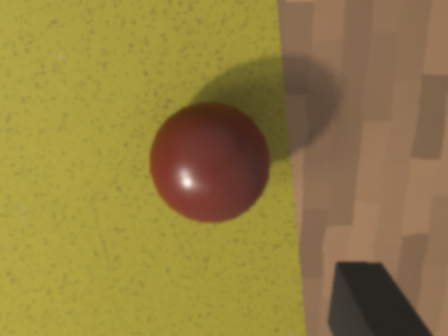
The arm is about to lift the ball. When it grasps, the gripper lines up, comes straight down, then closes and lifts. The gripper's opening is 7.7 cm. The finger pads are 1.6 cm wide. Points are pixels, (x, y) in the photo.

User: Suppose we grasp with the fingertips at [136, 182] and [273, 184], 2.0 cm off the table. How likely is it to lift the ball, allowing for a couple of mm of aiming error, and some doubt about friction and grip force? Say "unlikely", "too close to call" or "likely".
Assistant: too close to call
